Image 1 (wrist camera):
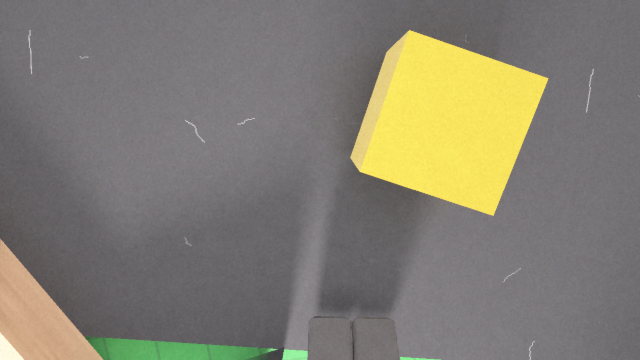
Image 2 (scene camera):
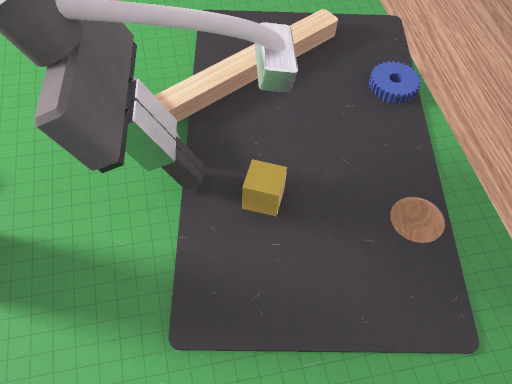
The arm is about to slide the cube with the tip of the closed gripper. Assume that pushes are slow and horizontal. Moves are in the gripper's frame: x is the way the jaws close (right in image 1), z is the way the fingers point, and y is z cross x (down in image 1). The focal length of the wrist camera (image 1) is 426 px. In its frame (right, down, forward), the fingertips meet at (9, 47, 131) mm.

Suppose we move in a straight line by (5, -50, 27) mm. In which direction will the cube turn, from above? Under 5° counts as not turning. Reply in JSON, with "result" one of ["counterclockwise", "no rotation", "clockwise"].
{"result": "clockwise"}
